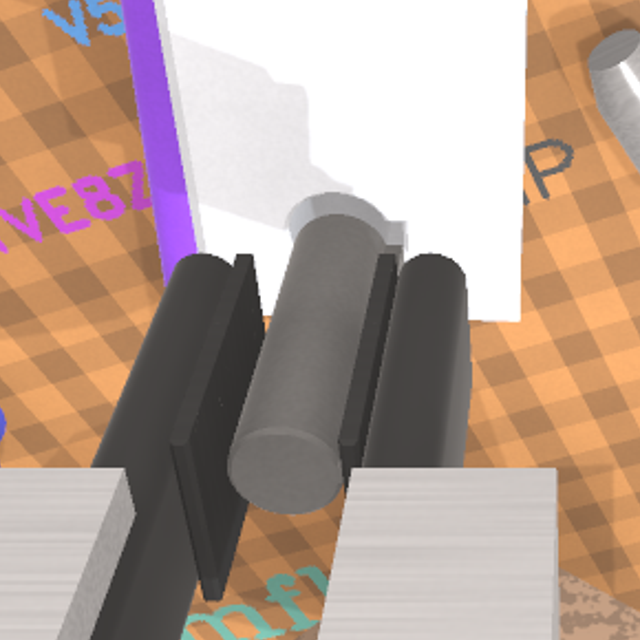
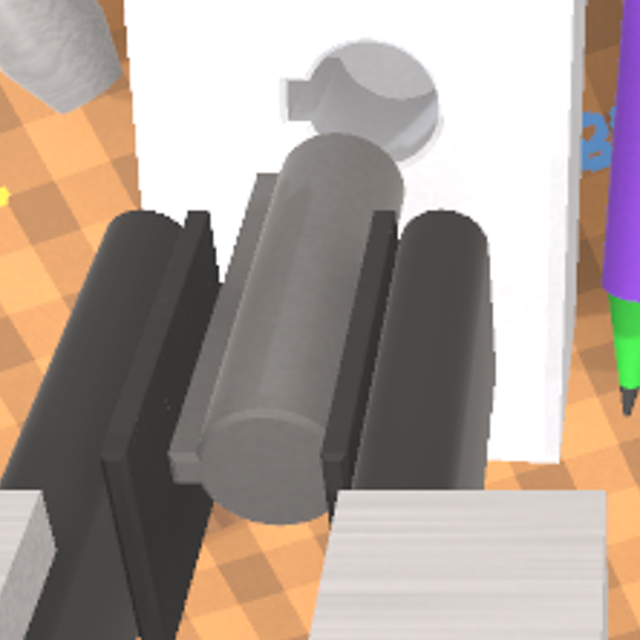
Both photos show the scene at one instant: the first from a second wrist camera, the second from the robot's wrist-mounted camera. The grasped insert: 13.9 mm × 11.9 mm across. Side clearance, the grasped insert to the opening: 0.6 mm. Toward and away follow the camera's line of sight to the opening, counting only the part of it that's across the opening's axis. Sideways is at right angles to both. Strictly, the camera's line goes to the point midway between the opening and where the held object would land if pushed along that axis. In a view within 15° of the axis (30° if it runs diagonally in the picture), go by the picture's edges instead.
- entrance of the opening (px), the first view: (338, 235)
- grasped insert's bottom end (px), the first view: (341, 252)
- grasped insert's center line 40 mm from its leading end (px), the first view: (288, 458)
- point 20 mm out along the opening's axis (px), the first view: (321, 338)
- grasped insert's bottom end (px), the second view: (342, 184)
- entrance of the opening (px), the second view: (372, 107)
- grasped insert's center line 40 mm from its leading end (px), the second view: (276, 451)
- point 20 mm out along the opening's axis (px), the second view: (339, 191)
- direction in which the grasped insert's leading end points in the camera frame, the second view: [0.00, -0.59, 0.81]
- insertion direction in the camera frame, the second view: [0.02, -0.48, 0.88]
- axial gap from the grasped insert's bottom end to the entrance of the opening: 8.8 mm
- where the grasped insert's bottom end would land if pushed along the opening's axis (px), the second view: (356, 147)
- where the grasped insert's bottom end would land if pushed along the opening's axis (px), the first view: (349, 209)
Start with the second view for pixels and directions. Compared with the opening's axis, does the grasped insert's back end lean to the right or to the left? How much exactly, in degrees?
right, 4 deg
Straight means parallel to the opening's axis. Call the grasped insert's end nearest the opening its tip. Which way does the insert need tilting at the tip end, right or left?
Right
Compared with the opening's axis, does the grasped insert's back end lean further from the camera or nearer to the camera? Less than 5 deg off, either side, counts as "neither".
further
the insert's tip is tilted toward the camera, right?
yes
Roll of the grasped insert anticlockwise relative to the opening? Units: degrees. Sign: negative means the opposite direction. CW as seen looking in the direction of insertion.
3
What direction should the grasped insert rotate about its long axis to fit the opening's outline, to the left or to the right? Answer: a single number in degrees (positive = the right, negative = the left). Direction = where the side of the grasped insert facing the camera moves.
3
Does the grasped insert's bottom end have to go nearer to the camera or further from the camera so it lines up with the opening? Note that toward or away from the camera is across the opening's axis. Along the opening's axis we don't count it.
nearer
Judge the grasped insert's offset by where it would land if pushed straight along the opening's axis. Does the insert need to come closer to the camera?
Yes.
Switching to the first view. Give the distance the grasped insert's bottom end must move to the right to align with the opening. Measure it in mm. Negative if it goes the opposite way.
-0.7
